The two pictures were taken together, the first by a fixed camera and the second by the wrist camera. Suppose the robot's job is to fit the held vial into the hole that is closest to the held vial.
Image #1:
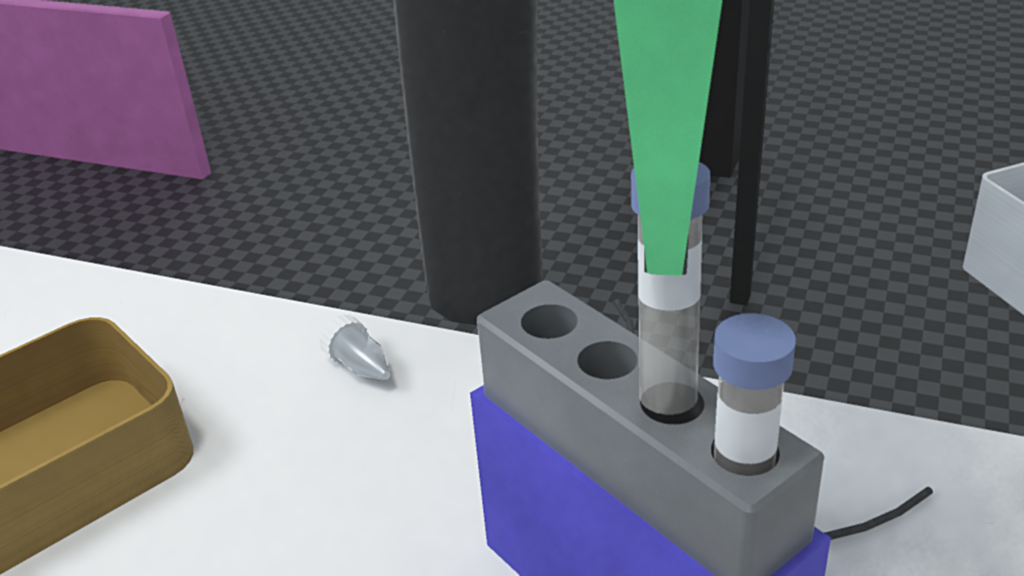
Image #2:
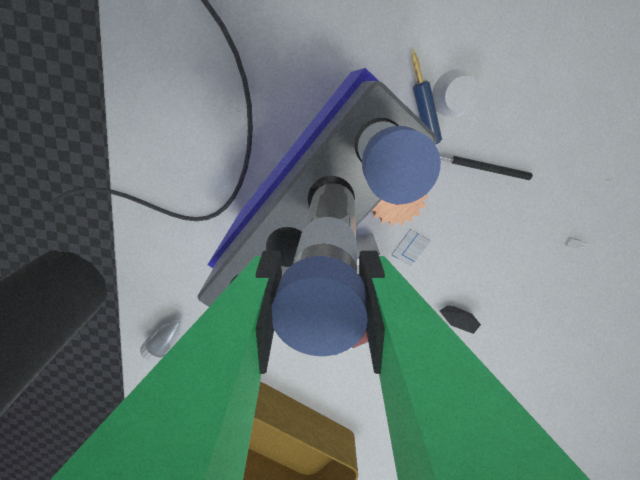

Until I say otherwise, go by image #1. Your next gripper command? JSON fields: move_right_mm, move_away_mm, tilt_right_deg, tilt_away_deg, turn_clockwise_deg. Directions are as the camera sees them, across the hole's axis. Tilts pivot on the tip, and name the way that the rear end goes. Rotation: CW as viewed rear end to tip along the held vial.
{"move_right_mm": 1.5, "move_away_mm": 0.9, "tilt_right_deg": 1, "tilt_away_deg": -4, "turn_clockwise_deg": 0}
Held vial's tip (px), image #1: [668, 398]
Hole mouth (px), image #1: [672, 402]
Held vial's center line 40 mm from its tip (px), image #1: [669, 306]
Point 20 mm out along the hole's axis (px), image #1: [673, 361]
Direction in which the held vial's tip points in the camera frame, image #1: [0.07, 0.86, 0.51]
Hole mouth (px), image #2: [331, 199]
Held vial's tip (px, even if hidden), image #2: [333, 203]
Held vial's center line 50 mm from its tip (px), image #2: [327, 248]
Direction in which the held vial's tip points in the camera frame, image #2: [0.08, -0.42, 0.90]
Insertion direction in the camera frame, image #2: [0.00, -0.41, 0.91]
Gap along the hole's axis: 2.8 mm
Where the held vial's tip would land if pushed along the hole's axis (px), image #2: [333, 201]
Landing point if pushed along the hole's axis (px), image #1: [668, 404]
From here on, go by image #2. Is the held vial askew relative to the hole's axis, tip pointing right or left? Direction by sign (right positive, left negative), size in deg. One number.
4
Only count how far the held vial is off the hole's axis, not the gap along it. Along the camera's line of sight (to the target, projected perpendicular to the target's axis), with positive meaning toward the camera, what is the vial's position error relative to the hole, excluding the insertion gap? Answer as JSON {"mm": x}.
{"mm": -1.5}
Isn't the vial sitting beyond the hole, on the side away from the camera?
Yes
